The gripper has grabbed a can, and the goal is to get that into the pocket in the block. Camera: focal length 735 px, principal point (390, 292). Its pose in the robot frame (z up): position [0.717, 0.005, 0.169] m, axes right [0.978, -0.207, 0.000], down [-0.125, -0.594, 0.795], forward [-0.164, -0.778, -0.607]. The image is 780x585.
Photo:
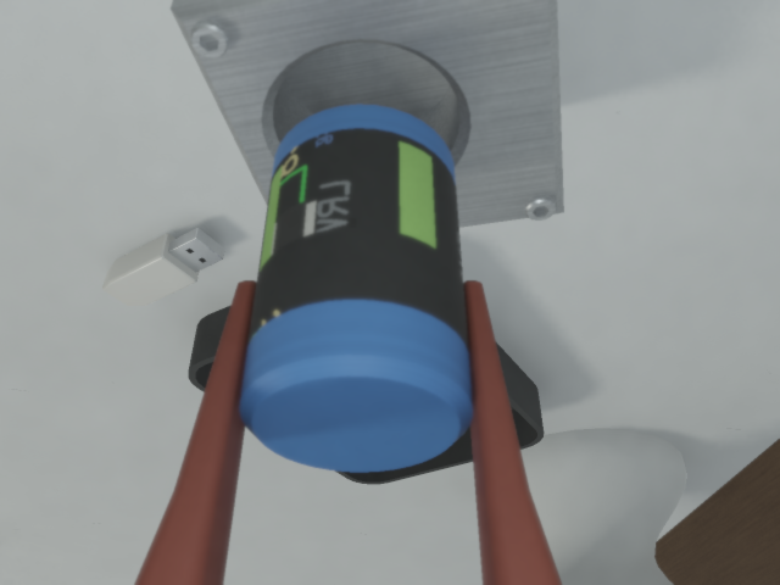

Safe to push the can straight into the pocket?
Yes. It's lined up and straight, so guide it straight in.
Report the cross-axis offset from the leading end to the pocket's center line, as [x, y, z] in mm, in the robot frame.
[0.2, 0.1, 0.0]
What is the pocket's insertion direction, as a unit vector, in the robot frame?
[0.00, 0.00, -1.00]
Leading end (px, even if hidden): (364, 170)
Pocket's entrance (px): (366, 130)
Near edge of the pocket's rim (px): (369, 49)
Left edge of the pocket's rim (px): (272, 127)
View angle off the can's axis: 43°
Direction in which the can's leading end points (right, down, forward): [0.00, -0.80, 0.61]
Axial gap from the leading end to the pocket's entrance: 1.12 cm
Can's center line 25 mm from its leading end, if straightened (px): (361, 272)
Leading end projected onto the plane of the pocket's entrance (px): (365, 131)
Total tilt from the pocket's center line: 0°
